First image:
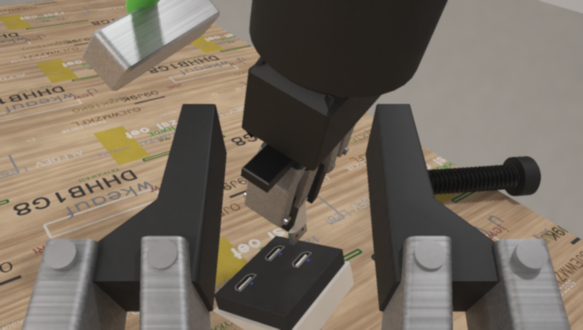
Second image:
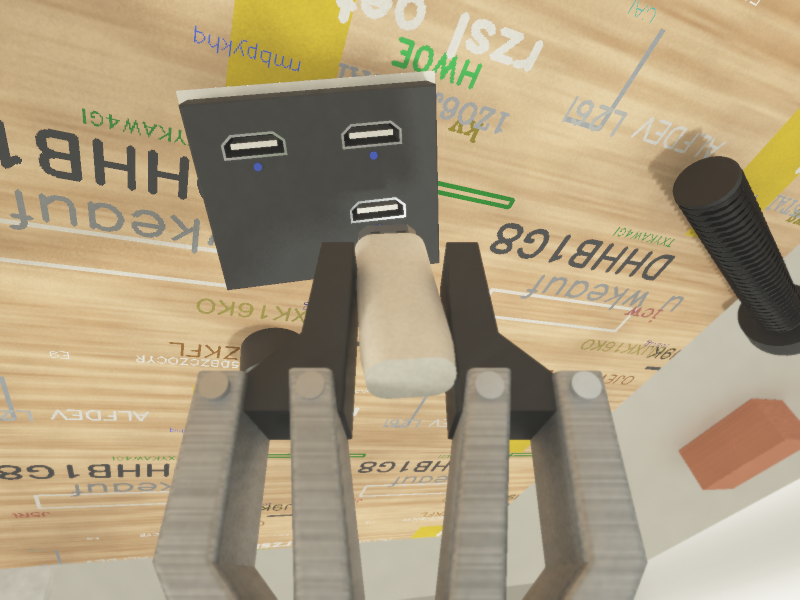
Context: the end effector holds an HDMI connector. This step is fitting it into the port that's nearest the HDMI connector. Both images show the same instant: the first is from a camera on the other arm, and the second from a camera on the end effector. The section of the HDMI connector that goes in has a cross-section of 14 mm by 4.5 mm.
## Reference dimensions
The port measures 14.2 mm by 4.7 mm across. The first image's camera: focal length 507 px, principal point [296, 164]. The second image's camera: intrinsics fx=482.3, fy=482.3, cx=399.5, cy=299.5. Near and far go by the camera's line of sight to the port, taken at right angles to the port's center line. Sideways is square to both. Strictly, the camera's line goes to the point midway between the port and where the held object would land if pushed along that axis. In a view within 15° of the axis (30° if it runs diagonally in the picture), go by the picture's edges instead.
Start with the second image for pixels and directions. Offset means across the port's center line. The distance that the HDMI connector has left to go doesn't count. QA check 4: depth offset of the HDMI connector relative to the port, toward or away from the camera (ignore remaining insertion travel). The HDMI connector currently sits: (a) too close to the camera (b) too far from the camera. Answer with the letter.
b

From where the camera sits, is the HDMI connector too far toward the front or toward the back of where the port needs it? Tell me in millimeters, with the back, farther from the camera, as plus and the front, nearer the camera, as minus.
+0.8 mm

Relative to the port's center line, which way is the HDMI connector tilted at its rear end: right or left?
left

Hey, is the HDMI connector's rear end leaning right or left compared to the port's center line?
left

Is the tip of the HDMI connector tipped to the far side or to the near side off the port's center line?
near side

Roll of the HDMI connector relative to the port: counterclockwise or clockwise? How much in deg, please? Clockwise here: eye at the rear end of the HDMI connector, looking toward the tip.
clockwise, 3°

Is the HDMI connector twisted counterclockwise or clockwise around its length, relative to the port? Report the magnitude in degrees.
clockwise, 3°

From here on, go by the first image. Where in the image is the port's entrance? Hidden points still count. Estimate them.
[301, 259]

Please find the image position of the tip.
[297, 237]

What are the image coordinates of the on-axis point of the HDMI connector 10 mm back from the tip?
[295, 223]

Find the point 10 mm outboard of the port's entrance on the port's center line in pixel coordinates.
[298, 244]

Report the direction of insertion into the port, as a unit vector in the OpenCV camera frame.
[0.18, 0.90, 0.41]

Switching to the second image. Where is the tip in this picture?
[386, 232]

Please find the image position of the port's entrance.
[378, 209]

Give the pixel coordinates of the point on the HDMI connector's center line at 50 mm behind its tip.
[410, 376]

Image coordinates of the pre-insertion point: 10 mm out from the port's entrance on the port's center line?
[383, 222]

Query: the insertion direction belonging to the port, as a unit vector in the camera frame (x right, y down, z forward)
[-0.17, -0.47, 0.86]

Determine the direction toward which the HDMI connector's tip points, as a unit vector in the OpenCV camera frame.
[-0.10, -0.58, 0.81]

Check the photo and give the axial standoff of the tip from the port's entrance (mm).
15.6 mm

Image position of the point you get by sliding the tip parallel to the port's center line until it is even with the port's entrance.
[378, 212]

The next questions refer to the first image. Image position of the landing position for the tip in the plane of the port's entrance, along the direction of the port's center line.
[302, 259]

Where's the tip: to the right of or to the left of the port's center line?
right

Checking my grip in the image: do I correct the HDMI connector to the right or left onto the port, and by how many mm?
Left, 0.6 mm
